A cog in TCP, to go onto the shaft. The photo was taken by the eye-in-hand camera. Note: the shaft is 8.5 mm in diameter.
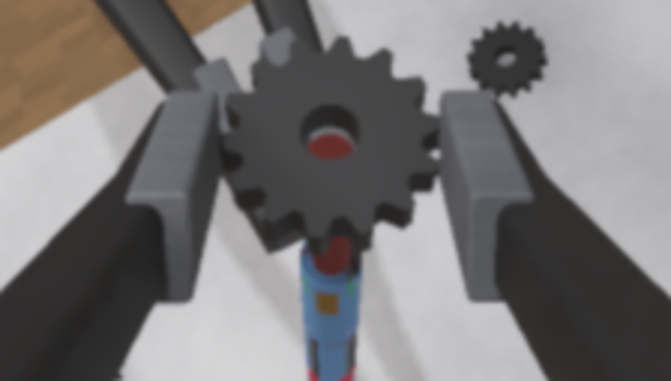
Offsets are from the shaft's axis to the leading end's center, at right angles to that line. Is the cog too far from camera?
No
